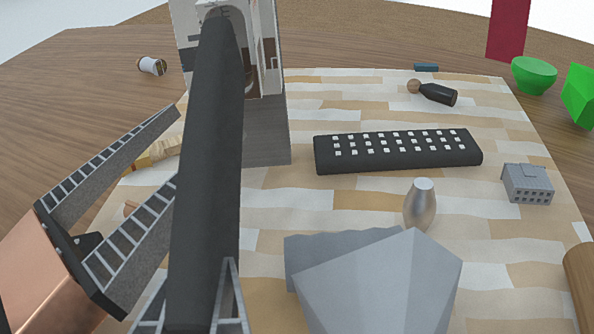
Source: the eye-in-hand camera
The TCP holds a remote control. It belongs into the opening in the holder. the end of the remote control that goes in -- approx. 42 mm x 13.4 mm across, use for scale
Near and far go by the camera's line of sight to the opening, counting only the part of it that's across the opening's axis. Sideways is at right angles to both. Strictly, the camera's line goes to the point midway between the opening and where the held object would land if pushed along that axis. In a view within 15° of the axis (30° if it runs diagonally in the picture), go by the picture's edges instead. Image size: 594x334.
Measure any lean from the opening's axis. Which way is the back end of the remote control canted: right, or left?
It's canted right.
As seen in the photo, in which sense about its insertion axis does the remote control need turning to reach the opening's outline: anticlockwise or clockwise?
clockwise
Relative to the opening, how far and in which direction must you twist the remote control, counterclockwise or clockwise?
Twist it 2° clockwise.
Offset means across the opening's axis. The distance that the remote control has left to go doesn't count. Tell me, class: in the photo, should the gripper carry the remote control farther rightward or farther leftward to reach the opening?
It should carry it farther rightward.
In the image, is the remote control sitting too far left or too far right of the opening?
Left
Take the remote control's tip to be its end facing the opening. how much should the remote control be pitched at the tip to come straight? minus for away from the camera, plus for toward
-18°
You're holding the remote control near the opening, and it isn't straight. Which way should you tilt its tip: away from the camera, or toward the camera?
away
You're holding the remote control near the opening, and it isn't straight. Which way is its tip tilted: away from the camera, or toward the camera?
toward
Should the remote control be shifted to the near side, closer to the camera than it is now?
No
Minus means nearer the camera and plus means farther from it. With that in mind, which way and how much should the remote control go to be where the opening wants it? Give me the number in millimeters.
+3.4 mm
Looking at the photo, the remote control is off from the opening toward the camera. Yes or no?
Yes
